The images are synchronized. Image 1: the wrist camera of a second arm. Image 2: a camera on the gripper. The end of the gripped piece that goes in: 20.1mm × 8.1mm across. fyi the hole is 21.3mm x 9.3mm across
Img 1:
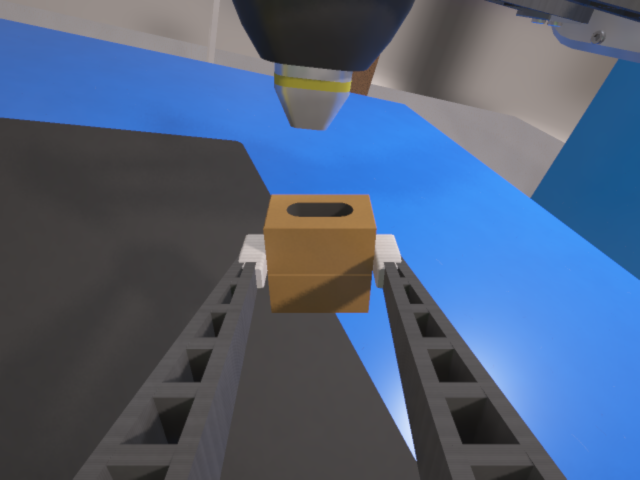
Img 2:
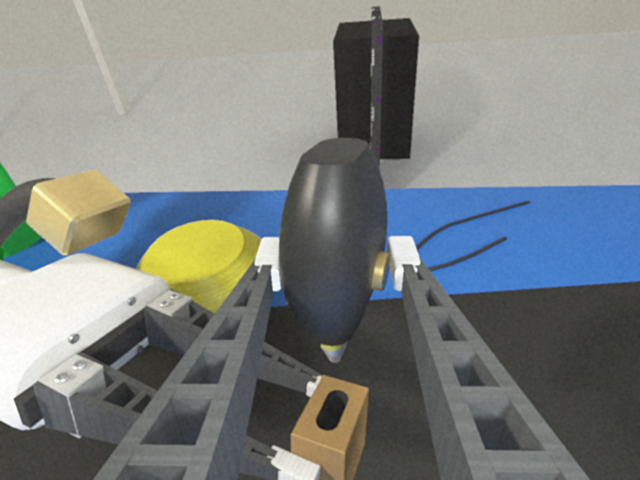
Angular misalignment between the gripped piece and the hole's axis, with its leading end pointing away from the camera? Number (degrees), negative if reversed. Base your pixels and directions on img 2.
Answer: 6
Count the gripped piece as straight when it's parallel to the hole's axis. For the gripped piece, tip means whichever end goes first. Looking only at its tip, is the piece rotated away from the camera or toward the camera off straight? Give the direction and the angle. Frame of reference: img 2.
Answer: Away from the camera, 6°
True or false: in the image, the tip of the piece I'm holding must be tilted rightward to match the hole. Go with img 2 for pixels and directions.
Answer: False
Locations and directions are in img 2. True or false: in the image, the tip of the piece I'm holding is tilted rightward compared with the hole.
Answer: True
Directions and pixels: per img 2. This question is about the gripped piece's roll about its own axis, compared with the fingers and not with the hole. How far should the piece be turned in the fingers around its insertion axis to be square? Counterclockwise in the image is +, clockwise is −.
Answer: 19°
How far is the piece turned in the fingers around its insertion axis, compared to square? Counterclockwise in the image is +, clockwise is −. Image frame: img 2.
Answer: -19°
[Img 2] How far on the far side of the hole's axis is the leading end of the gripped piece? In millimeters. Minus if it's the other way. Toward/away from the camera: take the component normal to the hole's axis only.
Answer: 3
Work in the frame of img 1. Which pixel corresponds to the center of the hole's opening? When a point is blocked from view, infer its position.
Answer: [320, 209]
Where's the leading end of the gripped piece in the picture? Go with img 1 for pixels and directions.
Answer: [308, 127]
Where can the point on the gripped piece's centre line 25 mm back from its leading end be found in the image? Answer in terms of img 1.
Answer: [317, 25]
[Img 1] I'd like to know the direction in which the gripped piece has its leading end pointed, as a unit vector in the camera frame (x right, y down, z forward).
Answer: [-0.10, 0.82, 0.56]
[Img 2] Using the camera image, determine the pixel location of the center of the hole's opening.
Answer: [332, 409]
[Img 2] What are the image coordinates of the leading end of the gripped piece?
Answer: [337, 352]
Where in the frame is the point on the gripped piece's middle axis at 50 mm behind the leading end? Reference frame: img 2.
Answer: [336, 239]
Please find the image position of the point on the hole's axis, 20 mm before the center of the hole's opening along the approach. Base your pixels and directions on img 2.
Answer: [333, 371]
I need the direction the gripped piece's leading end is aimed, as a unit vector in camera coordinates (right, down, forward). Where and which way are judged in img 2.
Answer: [0.03, 0.87, 0.49]
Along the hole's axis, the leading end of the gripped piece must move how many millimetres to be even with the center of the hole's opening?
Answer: 26 mm
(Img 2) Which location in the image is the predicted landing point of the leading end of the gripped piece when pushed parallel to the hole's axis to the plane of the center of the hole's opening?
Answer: [335, 403]
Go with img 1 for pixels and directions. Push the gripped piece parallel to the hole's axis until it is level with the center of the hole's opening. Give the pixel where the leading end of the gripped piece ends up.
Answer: [309, 209]
